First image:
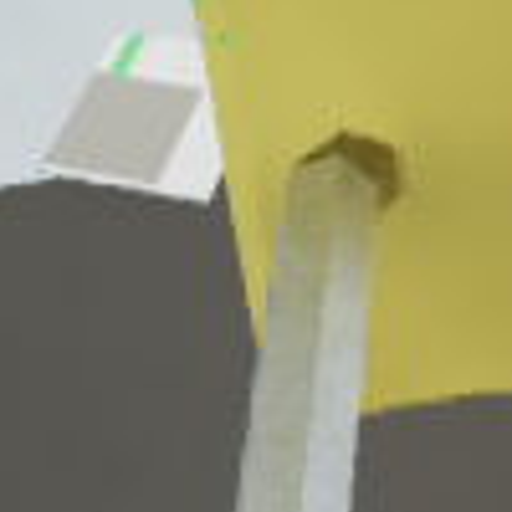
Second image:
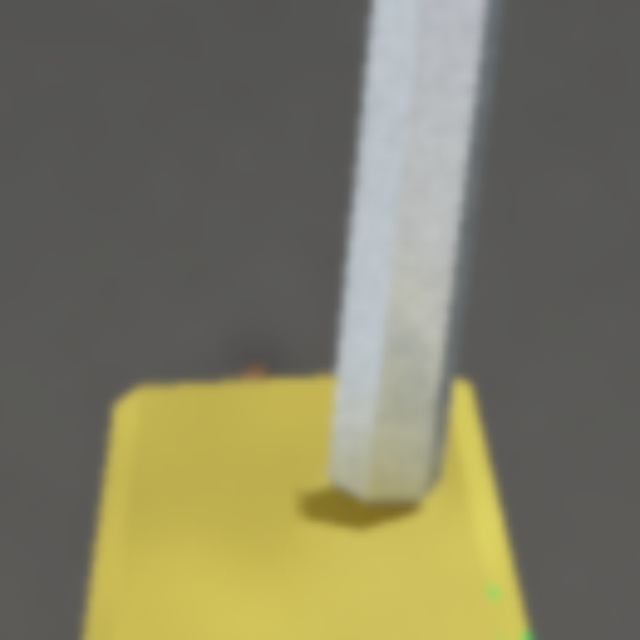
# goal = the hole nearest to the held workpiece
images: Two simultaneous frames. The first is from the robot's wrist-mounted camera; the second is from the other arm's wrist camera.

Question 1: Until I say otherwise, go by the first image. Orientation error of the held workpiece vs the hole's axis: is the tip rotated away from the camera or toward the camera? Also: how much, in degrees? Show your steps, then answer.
Tip at [329, 193]
30 mm back along its center line: [300, 432]
If it were straight, that would be at [354, 417]
The difference has a component of 10.1 px away from the camera
At about 11.49 px/mm, that's 10.1 / 11.49 = 0.9 mm
Its back end leans asin(0.9 / 30) = 2° that way, so its tip points toward the camera
=> toward, 2°

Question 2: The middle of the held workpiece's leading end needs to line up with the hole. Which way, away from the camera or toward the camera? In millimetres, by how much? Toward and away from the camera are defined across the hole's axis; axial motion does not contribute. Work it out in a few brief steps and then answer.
The first image: tip at [329, 193], hole at [350, 183]
The second image: tip at [384, 485], hole at [358, 498]
Let g be the gap along the axis, d the offset away from the first image's camera, and s the offset to the right in the first image
s ≈ -1.8 mm
In the first image it looks 0.5 mm out along the axis: 0.51 g + 0.86 d + 0.01 s = 0.5
In the second image it looks 0.8 mm out along the axis: 0.9 g + 0.43 d = 0.8
Solving: g = 0.8 mm, d = 0.1 mm
=> toward, 0.1 mm

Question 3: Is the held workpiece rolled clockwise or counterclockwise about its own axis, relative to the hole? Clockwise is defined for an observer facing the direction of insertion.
clockwise

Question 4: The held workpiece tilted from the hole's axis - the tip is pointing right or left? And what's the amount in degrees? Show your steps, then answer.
Tip at [329, 193]
30 mm back along its center line: [300, 432]
If it were straight, that would be at [354, 417]
The difference has a component of 55.6 px left
At about 14.45 px/mm, that's 55.6 / 14.45 = 3.8 mm
Its back end leans asin(3.8 / 30) = 7° that way, so its tip points right
=> right, 7°
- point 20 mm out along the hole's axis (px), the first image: [368, 324]
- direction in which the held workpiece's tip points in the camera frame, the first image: [0.14, -0.66, 0.74]
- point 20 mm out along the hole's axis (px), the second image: [349, 218]
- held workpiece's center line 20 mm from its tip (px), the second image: [416, 202]
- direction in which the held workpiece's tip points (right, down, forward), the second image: [-0.07, 0.87, 0.48]
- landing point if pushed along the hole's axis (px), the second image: [384, 496]
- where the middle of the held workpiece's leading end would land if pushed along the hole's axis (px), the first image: [328, 188]

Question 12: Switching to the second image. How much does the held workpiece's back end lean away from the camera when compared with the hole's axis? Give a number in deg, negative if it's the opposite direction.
+2

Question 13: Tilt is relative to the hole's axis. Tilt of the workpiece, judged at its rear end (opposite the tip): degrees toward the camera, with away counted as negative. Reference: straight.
-2°
